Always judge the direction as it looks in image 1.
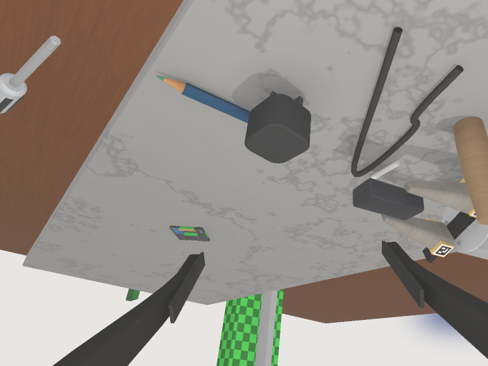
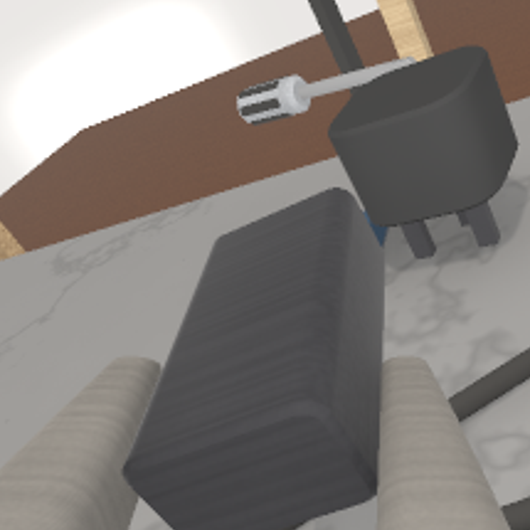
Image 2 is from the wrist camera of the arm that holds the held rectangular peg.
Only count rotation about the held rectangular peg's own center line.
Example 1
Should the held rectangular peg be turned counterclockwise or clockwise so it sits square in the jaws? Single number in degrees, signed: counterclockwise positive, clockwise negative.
24
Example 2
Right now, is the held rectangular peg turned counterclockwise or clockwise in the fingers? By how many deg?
24° clockwise
